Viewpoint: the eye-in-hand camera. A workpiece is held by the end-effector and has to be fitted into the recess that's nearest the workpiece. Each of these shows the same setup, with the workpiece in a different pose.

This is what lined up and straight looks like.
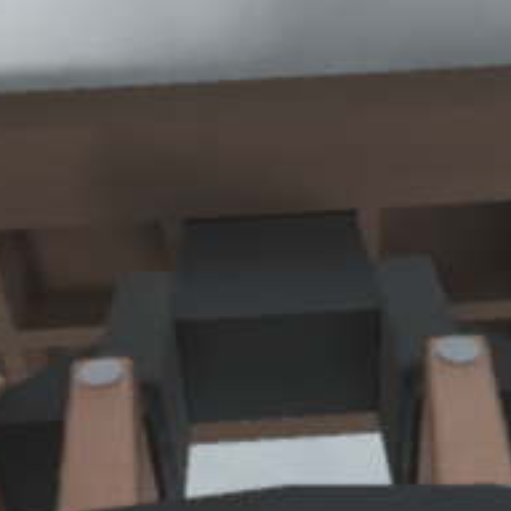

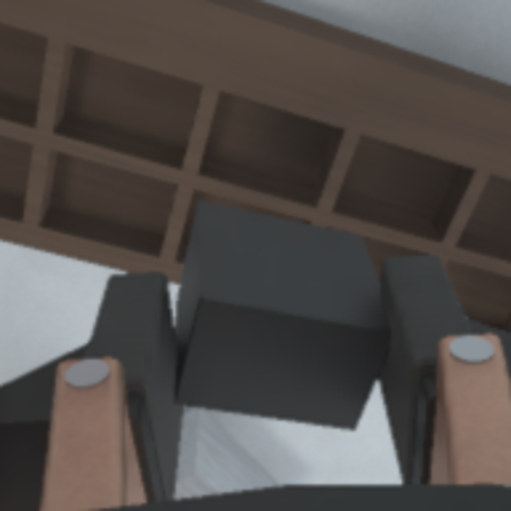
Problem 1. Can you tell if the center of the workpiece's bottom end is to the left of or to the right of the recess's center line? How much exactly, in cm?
Left, 0.17 cm
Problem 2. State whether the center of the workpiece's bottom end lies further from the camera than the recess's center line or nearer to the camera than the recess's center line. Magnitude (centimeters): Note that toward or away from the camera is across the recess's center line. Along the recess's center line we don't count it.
Further, 0.11 cm

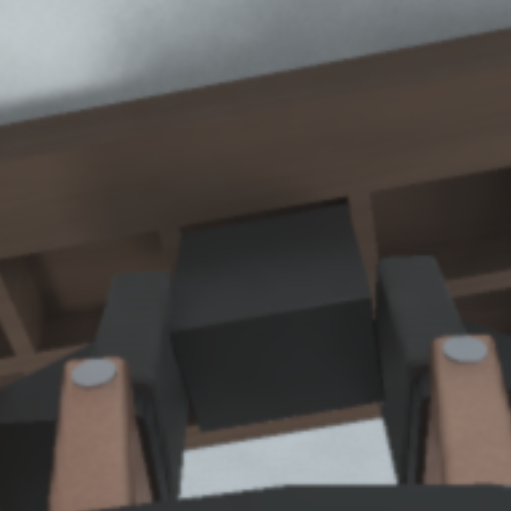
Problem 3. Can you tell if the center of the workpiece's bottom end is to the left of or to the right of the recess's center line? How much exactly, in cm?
0.00 cm
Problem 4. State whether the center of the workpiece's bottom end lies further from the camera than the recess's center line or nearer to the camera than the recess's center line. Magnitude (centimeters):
Nearer, 0.02 cm

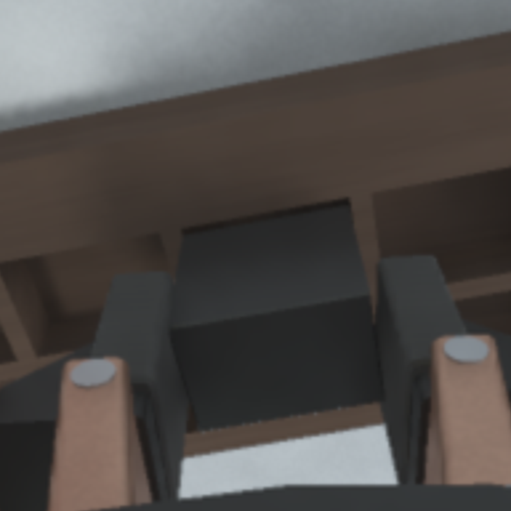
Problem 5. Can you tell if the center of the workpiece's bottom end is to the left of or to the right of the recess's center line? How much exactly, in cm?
0.00 cm
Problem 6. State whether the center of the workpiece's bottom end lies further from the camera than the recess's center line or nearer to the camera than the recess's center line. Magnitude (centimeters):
Further, 0.01 cm

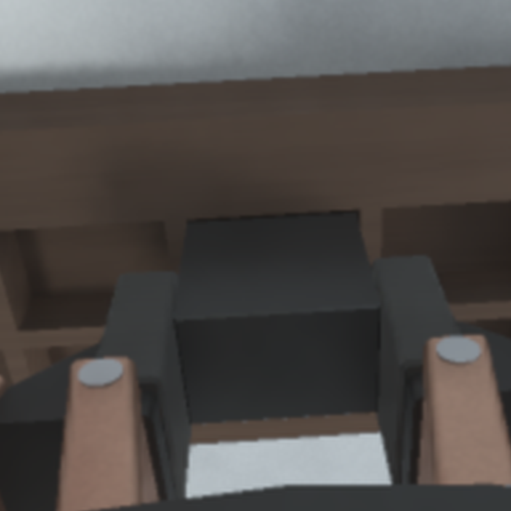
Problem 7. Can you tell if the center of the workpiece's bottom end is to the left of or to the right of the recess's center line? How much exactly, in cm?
Left, 0.04 cm
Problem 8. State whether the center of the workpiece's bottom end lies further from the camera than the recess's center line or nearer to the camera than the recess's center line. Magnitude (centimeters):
Nearer, 0.01 cm

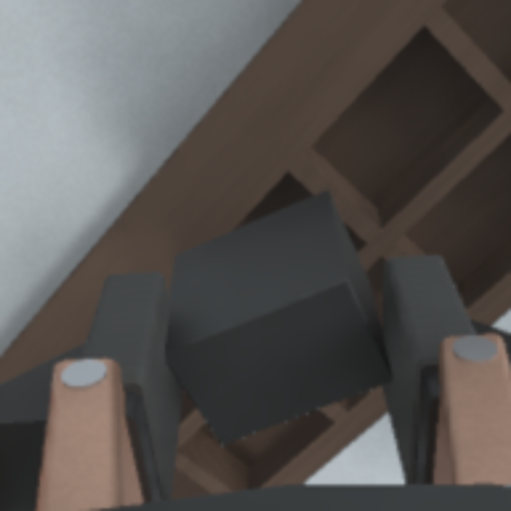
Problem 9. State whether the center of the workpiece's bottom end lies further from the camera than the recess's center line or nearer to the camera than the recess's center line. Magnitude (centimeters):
Nearer, 0.32 cm

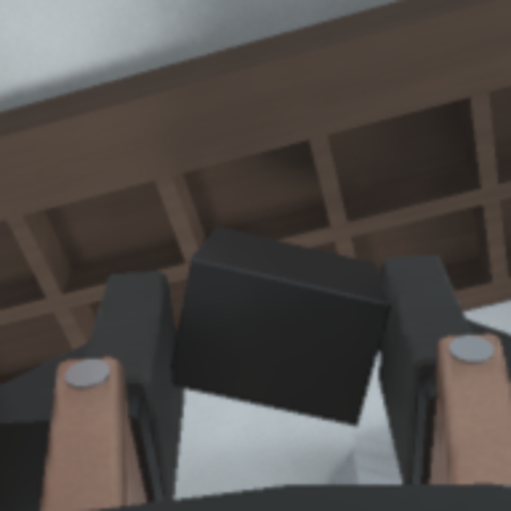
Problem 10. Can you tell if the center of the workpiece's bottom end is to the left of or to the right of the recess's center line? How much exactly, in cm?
Right, 0.46 cm
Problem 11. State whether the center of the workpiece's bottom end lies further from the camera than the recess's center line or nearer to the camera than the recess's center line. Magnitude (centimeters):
Further, 0.30 cm

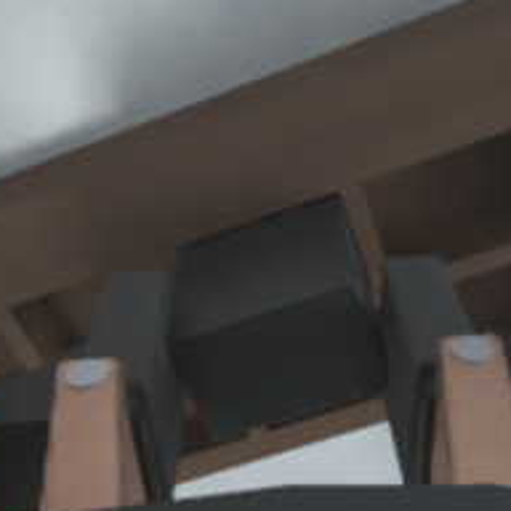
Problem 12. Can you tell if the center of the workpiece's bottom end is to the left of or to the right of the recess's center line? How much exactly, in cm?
0.00 cm
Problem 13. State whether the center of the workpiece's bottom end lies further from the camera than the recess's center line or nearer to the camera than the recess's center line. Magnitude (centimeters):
0.00 cm
